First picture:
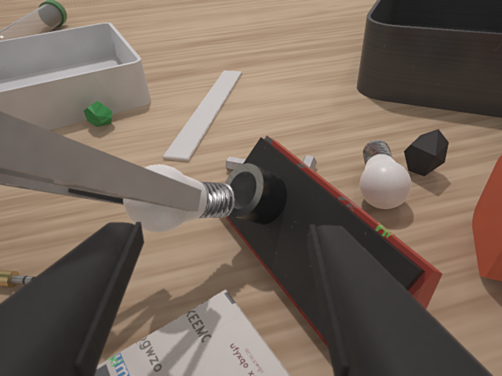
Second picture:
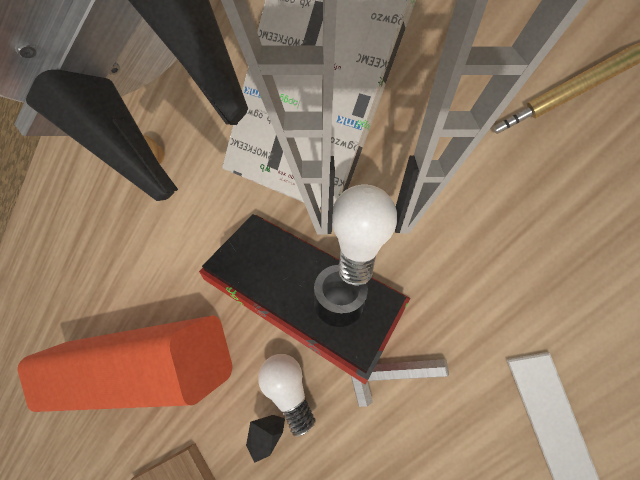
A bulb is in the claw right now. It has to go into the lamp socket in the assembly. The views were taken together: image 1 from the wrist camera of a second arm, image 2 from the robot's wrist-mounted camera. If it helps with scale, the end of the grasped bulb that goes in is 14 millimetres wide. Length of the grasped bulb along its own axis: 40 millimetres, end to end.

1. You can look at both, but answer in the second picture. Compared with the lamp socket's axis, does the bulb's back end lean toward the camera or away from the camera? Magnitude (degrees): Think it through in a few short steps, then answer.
If it were straight, the bulb would be seen about 30° from end-on
It's seen about 42° from end-on
Its back end leans 42 - 30 = 12° away from the camera, so its leading end points toward the camera
=> 12° away
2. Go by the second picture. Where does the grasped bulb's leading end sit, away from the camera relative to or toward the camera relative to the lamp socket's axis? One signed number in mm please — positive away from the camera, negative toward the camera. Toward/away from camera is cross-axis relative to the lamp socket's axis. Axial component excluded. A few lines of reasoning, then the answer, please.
The second picture: leading end at [355, 273], lamp socket at [341, 287]
The first picture: leading end at [223, 200], lamp socket at [241, 189]
Let g be the gap along the axis, d the offset away from the second picture's camera, and s the offset to the right in the second picture
s ≈ 4.6 mm
In the second picture it looks 6.7 mm out along the axis: 0.45 g + 0.89 d - 0.03 s = 6.7
In the first picture it looks 5.1 mm out along the axis: 0.72 g - 0.03 d + 0.69 s = 5.1
Solving: g = 2.9 mm, d = 6.2 mm
=> 6.2
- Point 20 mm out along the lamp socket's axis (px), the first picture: [203, 174]
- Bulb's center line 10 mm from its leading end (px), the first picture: [203, 199]
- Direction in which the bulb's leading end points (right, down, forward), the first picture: [0.70, 0.05, 0.71]
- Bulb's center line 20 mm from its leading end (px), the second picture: [360, 236]
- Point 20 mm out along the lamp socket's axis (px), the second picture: [344, 262]
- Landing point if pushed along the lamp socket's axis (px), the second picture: [354, 276]
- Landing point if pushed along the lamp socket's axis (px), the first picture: [228, 202]
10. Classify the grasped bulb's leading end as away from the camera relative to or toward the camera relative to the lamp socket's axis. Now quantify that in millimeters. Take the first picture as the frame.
4.6 mm away
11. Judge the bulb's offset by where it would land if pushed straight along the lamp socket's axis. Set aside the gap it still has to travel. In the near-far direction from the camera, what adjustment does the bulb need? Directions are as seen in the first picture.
Move it nearer the camera.
